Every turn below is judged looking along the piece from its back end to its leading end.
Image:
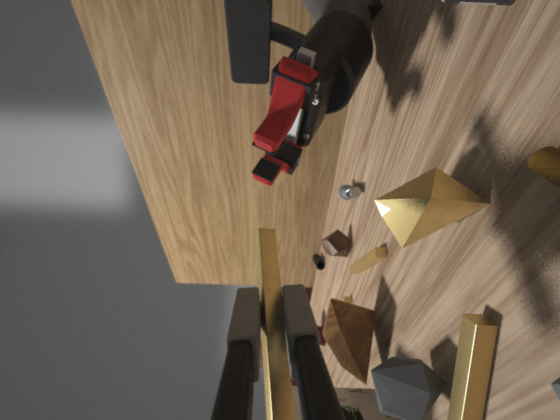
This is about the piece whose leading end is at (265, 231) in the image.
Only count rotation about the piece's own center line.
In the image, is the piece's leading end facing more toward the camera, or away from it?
Away
